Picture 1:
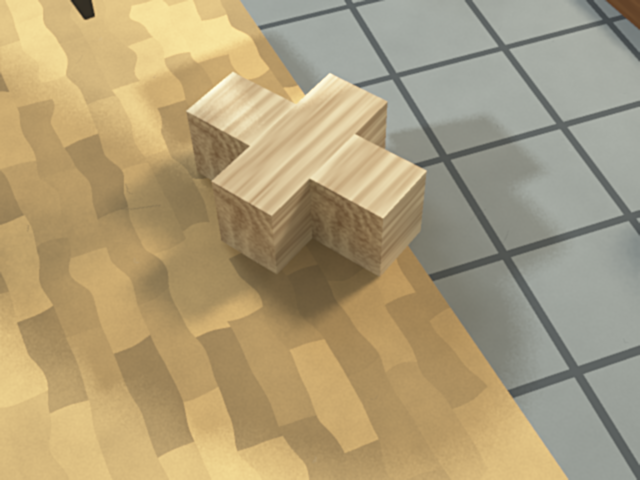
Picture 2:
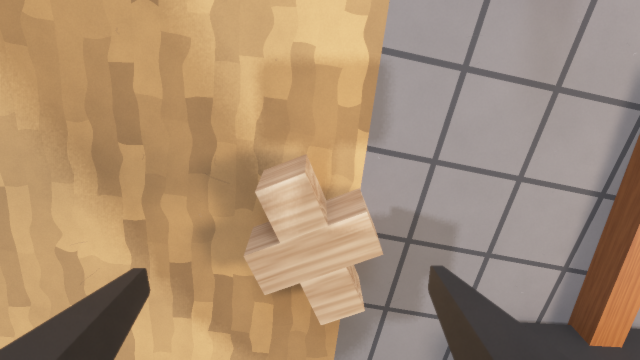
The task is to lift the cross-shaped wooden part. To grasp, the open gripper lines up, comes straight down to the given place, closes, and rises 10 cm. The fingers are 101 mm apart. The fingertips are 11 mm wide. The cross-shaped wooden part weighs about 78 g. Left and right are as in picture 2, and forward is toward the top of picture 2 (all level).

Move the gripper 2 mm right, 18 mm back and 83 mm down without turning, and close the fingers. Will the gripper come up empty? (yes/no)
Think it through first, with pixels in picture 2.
Open fingertips: [216, 220] and [389, 219]
Their height above the table: 16 mm
Way in: clear.
The fingers overlap it by 18 mm from their tips.
Width at the pads: 59 mm
Once gripped, the pads press on it about 20° from head-on.
Weight: about 78 g
Center of mass: [313, 239], 13 mm horizontally from the middle of where it's gripped
The pads can hold that.
Answer: no

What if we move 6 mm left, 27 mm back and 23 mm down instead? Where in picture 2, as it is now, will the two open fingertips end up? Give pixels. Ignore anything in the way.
[166, 301] and [394, 299]

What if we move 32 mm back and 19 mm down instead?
[178, 316] and [409, 314]

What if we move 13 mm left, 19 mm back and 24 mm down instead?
[147, 283] and [379, 281]

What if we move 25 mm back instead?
[158, 335] and [422, 332]

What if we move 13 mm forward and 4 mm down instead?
[147, 241] and [429, 239]

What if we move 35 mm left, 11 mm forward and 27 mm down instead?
[87, 219] and [330, 217]

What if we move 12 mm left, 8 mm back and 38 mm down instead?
[160, 245] and [378, 243]

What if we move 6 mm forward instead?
[145, 265] and [430, 263]
